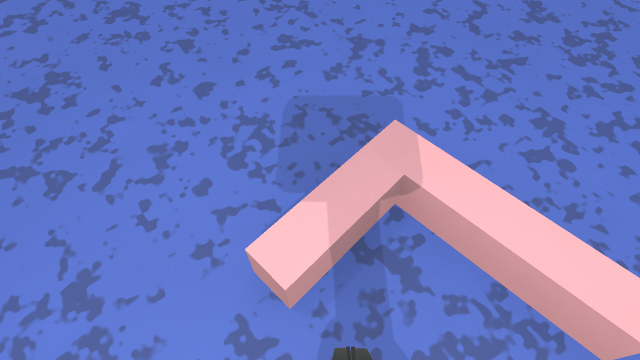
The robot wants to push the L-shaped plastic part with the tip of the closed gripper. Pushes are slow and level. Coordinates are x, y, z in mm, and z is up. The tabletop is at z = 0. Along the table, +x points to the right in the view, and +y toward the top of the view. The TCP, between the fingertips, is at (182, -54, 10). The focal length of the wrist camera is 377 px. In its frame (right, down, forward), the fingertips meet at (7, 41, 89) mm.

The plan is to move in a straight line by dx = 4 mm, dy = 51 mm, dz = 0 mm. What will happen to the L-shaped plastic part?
It slides, and turns clockwise by about 25° (seen from above).
